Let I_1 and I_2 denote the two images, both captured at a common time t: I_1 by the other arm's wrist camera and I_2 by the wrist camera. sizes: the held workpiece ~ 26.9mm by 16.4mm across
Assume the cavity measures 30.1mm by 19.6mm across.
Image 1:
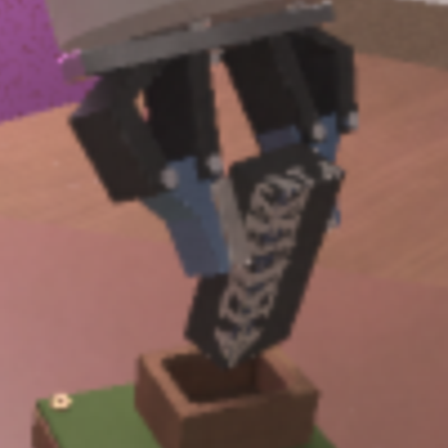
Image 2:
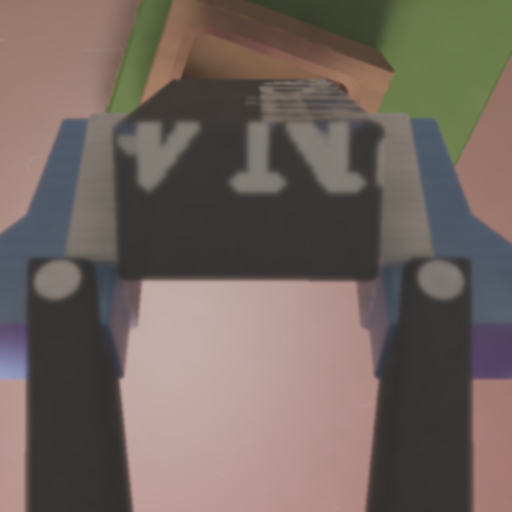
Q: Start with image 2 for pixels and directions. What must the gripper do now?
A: Tilt the held workpiece's tail end 9.4° to the far side, pivoting on its tip. Roll it 20.2° clockwise, as seen from its tail end. Move the held workpiece 1.3 mm right. Then slide it straight in.
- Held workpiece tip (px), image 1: (236, 338)
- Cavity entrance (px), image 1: (228, 371)
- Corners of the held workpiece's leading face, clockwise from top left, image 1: (184, 338), (248, 309), (286, 339), (223, 370)
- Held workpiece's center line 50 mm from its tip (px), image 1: (283, 185)
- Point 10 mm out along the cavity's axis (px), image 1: (232, 341)
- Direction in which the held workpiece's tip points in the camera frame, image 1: [-0.21, 0.82, 0.54]
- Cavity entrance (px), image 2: (257, 111)
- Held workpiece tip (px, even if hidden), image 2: (250, 127)
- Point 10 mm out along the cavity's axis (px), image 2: (257, 127)
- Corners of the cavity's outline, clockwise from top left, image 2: (196, 31), (354, 89), (313, 184), (162, 132)
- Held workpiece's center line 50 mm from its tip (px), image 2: (248, 192)
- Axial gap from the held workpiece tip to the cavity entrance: 10.4 mm
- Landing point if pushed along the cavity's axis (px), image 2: (250, 109)
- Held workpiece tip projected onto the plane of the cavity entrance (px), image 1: (231, 370)
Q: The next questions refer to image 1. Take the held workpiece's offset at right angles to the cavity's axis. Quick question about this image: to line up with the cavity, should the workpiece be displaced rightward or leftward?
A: It should be displaced leftward.
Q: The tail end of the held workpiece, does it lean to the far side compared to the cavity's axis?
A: No
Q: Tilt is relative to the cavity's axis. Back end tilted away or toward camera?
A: toward
